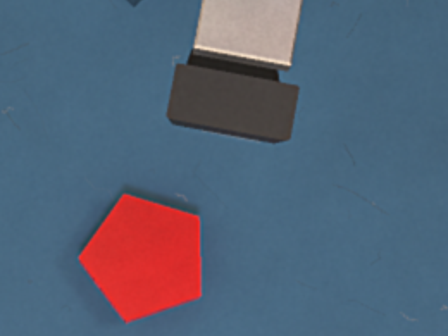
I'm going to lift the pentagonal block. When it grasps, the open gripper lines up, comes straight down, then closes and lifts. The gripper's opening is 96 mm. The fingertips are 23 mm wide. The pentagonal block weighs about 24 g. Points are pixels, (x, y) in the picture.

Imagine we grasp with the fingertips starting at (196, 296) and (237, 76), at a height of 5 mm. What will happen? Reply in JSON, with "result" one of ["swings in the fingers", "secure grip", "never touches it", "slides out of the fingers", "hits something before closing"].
{"result": "hits something before closing"}
